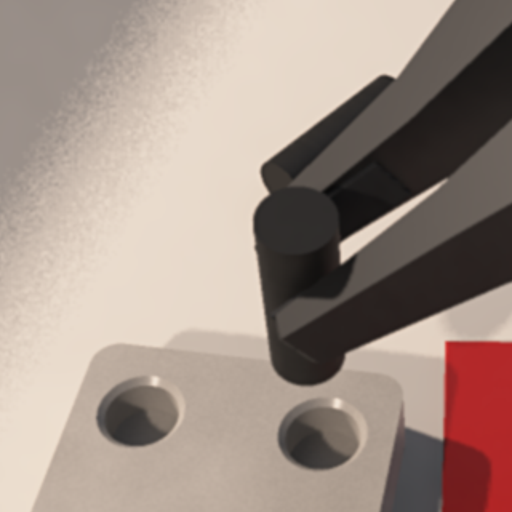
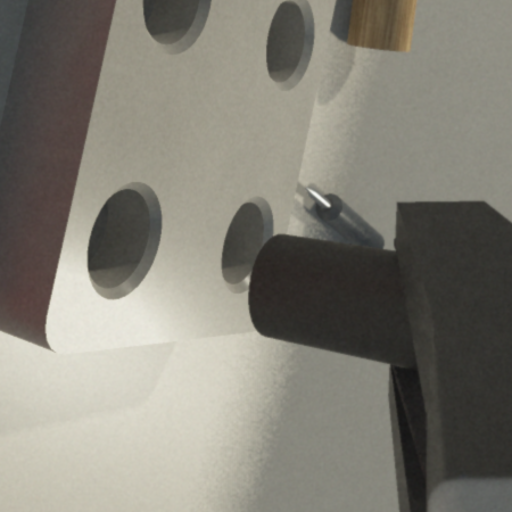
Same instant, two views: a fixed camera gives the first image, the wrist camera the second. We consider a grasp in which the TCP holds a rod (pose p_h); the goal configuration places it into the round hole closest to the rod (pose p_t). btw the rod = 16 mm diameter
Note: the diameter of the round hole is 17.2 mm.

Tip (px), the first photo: (308, 353)
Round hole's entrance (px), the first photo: (322, 433)
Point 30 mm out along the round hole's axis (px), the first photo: (312, 351)
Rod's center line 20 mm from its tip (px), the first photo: (303, 300)
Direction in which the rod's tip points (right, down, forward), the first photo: [-0.01, 0.60, 0.80]
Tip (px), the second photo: (275, 285)
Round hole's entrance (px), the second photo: (126, 240)
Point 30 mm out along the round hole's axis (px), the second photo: (279, 286)
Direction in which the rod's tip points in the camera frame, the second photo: [-0.83, -0.05, 0.55]
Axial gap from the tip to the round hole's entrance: 28.8 mm
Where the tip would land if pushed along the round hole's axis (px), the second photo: (130, 242)
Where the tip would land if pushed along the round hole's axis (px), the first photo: (317, 432)
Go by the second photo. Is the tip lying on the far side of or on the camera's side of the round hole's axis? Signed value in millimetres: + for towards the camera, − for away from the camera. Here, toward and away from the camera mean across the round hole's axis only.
-1.2
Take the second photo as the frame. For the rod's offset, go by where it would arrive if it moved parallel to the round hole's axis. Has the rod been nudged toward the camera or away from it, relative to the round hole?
Away from it
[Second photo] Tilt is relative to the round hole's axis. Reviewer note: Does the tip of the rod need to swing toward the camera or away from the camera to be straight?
The tip needs to swing 4° toward the camera.
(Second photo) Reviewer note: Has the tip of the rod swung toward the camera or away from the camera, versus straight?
The tip has swung 4° away from the camera.
